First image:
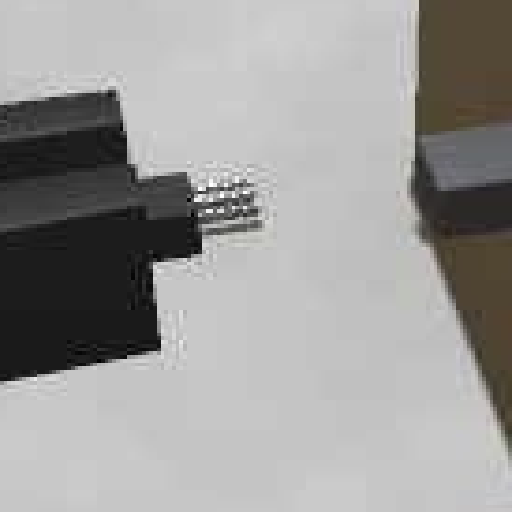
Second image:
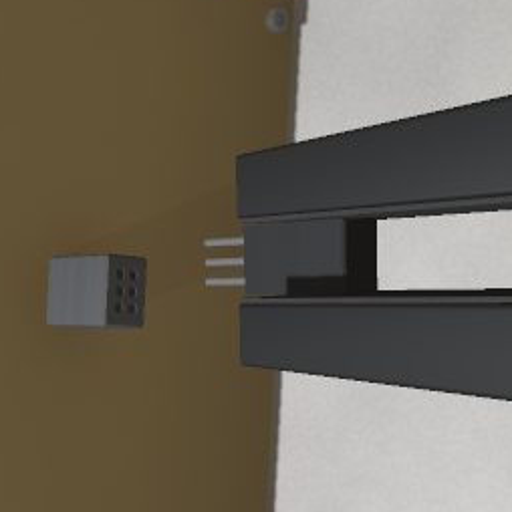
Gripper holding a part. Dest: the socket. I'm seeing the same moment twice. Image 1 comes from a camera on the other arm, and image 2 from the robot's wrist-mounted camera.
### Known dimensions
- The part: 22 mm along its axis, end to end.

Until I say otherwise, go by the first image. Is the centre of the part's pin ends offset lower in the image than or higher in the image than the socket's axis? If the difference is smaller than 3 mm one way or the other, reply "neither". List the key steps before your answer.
Tip at [256, 203], socket at [426, 188]
Gap along the axis ≈ 21.7 mm
Pushed straight in, it lands at [434, 175]
Its miss has a component of 11.1 px up in the image
Scale that way ≈ 8.29 px/mm
Offset = 11.1 / 8.29 = 1.3 mm
Answer: neither
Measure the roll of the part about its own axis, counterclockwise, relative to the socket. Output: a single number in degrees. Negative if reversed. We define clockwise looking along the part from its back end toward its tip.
+6
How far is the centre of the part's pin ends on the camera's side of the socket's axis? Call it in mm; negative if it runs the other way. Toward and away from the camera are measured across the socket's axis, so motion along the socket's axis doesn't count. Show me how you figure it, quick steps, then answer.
The first image: tip at [256, 203], socket at [426, 188]
The second image: tip at [214, 262], socket at [126, 291]
Let g be the gap along the axis, d the offset away from the first image's camera, and s the offset downward in the first image
s ≈ -1.3 mm
In the first image it looks 20.0 mm out along the axis: 0.98 g + 0.21 d = 20.0
In the second image it looks -3.7 mm across the axis (down is positive): 0.79 d - 0.61 s = -3.7
Solving: g = 21.6 mm, d = -5.7 mm
Answer: +5.7
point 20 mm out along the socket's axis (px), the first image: [266, 213]
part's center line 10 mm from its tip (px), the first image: [172, 216]
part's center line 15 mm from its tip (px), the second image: [309, 258]
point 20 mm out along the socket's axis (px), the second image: [229, 290]
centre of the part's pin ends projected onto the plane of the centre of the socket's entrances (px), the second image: [103, 266]
